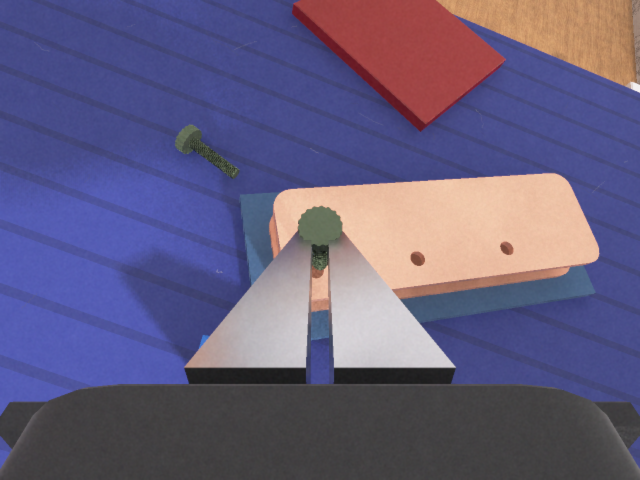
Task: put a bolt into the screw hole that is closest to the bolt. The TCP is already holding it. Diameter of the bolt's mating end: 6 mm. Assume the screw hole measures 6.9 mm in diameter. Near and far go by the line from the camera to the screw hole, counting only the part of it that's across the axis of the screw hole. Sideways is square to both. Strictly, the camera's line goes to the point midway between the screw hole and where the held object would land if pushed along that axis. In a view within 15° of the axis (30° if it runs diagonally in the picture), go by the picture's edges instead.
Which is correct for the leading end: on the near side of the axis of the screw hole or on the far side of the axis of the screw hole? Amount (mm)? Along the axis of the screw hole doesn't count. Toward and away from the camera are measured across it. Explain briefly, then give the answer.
Leading end at x=320, y=263, screw hole at x=315, y=270
Gap along the axis ≈ 9.3 mm
Pushed straight in, it lands at x=315, y=271
Its miss has a component of 0.9 px to the near side
Scale that way ≈ 2.27 px/mm
Offset = 0.9 / 2.27 = 0.4 mm
Answer: 0.4 mm to the near side
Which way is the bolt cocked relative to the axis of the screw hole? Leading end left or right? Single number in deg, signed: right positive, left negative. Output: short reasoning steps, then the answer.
Leading end at x=320, y=263
30 mm back along its center line: x=320, y=228
If it were straight, that would be at x=339, y=231
The difference has a component of 17.9 px left
At about 3.1 px/mm, that's 17.9 / 3.1 = 5.8 mm
Its back end leans asin(5.8 / 30) = 11° that way, so its leading end points right
Answer: 11
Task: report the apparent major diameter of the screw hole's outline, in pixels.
17
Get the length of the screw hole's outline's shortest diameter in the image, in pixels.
16
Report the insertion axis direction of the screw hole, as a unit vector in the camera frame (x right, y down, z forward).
[-0.20, 0.39, 0.90]
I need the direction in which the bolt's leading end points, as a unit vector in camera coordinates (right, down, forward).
[0.00, 0.42, 0.91]
